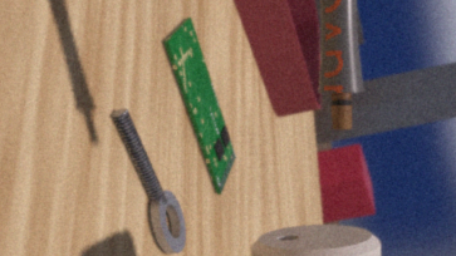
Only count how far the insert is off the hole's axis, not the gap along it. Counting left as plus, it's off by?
-13.5 mm

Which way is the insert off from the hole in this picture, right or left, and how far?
Right, 13.5 mm

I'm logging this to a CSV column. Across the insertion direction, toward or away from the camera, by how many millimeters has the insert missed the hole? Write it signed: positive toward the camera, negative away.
-7.0

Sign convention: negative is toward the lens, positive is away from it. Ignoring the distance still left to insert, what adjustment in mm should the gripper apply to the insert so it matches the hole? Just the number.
-7.0
